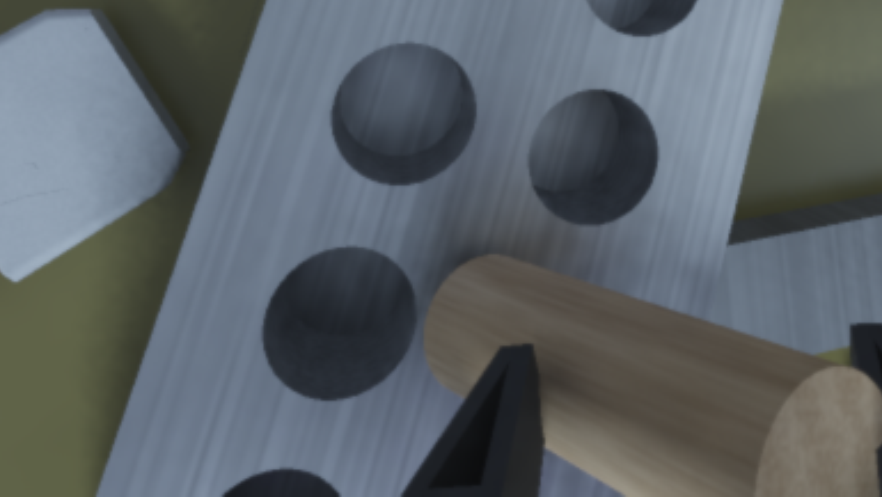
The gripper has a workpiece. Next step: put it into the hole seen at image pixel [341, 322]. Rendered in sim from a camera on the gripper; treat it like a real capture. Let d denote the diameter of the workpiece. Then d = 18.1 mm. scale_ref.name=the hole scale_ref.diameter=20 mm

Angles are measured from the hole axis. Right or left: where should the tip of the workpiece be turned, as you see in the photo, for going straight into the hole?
right

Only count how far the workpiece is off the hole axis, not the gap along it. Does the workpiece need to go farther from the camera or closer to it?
Closer to the camera, by 3.3 mm.

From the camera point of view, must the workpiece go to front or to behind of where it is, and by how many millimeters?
To front, 3.3 mm

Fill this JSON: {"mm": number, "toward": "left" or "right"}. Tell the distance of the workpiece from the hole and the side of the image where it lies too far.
{"mm": 18.8, "toward": "right"}
